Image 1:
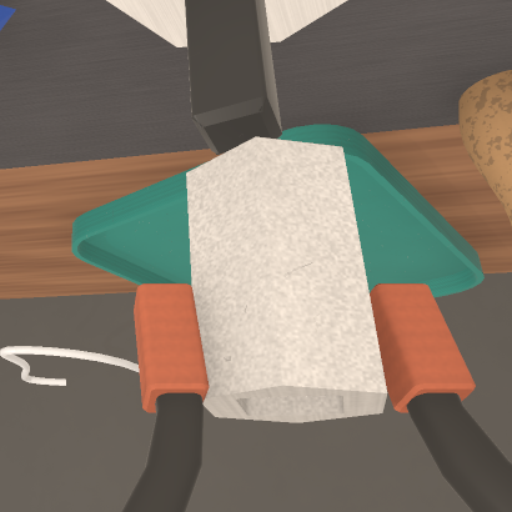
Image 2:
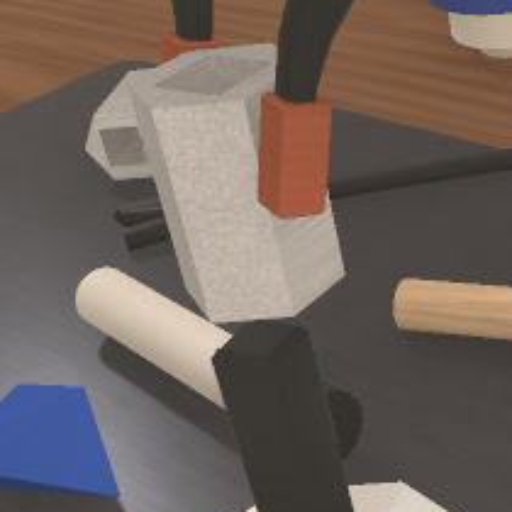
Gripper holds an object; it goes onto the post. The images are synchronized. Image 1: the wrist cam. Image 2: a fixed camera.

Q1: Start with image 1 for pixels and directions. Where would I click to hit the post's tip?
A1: (238, 134)
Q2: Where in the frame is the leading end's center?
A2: (265, 180)
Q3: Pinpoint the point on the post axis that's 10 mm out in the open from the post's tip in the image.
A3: (243, 184)
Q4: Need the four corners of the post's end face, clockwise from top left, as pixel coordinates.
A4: (198, 126), (262, 109), (276, 142), (217, 156)
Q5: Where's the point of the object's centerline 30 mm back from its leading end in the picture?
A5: (286, 364)
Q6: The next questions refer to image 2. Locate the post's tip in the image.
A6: (258, 336)
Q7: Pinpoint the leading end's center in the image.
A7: (265, 283)
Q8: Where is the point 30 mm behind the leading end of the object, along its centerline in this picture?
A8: (222, 111)
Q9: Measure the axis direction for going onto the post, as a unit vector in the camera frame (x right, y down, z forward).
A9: [0.12, 0.82, 0.57]
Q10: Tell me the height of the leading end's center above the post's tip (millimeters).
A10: 10.5 mm
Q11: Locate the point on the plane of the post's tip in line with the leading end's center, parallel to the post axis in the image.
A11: (279, 337)
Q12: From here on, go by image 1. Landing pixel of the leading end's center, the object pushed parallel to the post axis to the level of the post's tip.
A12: (259, 126)
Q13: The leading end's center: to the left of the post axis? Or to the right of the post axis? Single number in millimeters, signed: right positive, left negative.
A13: +3.5
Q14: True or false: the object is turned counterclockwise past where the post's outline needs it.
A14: False
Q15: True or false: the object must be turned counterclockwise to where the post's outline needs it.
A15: True
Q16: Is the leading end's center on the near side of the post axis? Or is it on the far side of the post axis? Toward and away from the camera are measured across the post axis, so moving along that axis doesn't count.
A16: Near side
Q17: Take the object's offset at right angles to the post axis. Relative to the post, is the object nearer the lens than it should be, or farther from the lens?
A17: Nearer
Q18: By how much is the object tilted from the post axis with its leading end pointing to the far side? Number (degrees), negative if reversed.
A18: +1
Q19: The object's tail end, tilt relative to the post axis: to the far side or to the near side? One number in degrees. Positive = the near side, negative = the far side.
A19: +1
